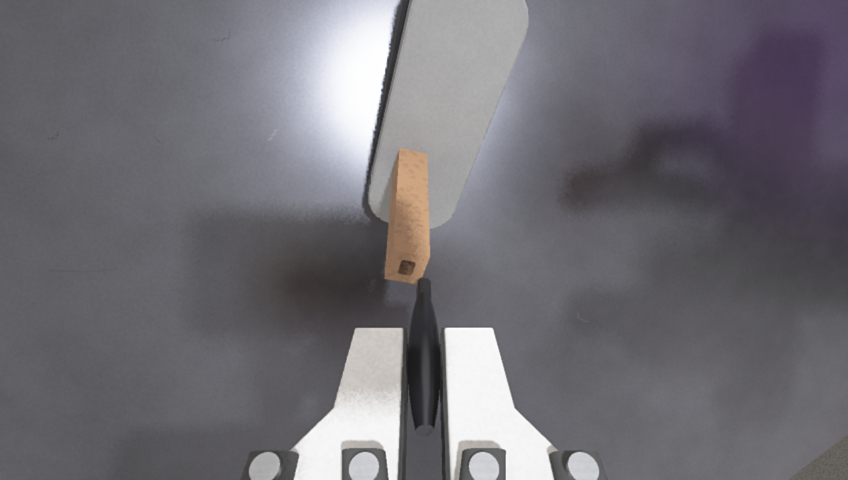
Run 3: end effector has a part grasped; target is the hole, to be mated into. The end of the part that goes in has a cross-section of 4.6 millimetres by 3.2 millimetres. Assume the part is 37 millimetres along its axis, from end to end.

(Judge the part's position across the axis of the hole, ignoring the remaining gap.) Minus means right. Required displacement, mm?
4.1 mm
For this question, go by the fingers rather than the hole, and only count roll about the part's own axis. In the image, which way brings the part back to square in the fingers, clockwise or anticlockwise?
anticlockwise
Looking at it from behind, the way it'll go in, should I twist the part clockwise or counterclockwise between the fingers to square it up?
counterclockwise
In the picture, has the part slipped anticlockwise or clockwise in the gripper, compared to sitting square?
clockwise
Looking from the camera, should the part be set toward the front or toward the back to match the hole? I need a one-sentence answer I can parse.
It should be set toward the front.
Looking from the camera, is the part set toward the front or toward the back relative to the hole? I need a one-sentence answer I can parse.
It is set toward the back.
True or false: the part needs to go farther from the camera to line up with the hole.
False
